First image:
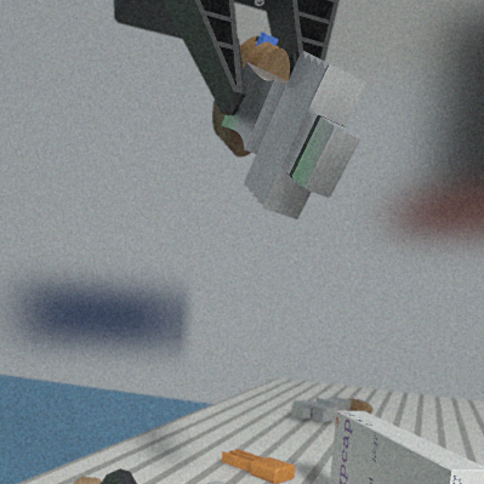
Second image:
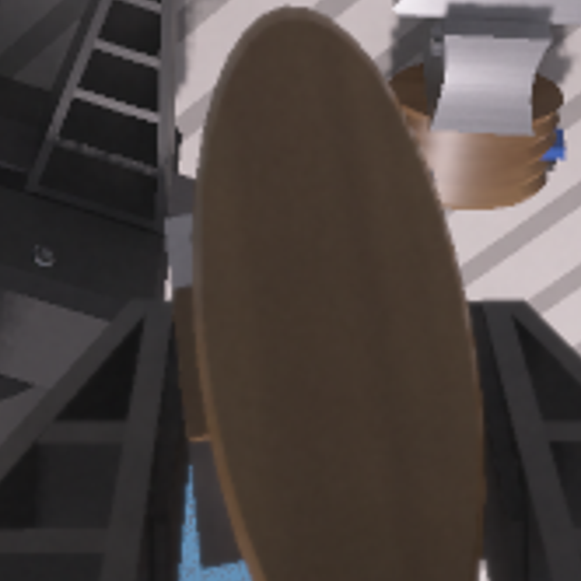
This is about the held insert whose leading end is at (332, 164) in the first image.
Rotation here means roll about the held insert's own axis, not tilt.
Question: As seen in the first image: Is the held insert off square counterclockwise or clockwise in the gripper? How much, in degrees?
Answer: 9° clockwise

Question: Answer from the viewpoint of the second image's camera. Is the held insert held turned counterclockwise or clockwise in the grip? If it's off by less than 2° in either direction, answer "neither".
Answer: counterclockwise

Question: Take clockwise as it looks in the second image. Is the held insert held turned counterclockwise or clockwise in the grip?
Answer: counterclockwise

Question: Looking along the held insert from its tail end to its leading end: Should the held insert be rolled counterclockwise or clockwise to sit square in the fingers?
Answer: clockwise
